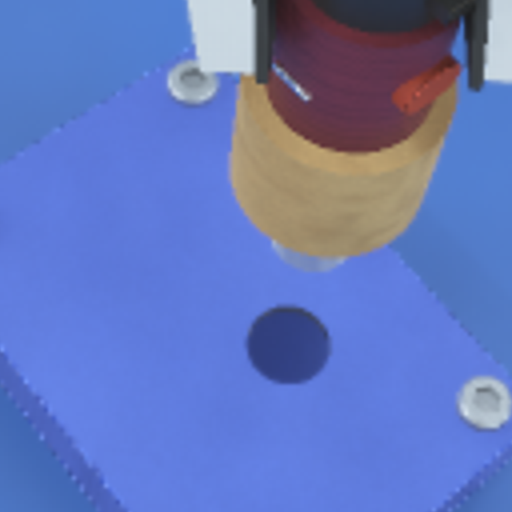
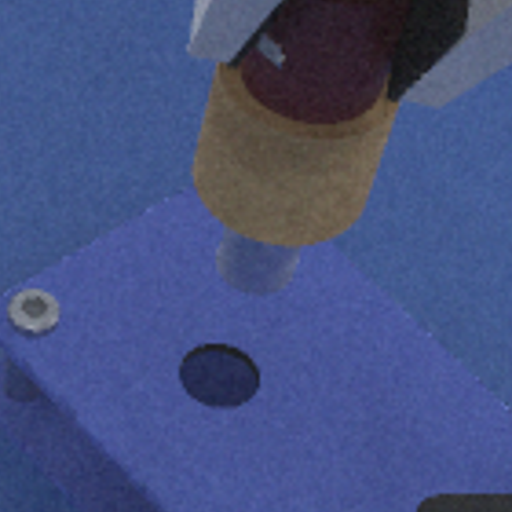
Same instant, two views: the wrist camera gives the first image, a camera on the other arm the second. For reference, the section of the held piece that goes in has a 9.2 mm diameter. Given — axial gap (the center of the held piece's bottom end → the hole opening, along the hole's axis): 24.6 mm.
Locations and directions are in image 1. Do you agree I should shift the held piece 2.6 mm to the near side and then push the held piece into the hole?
Yes. It's already straight, so go ahead.
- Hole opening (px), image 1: (288, 344)
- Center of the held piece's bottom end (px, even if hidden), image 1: (312, 235)
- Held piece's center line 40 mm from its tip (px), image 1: (363, 26)
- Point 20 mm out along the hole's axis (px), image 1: (305, 274)
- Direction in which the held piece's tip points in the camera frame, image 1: [-0.14, 0.52, 0.84]
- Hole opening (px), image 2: (219, 375)
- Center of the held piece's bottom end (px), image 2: (254, 266)
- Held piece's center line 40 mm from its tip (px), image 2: (328, 12)
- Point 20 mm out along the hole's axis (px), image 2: (248, 274)
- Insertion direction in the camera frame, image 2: [-0.05, 0.53, 0.85]
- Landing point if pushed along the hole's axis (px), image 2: (218, 391)
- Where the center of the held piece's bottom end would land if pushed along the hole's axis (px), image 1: (290, 325)
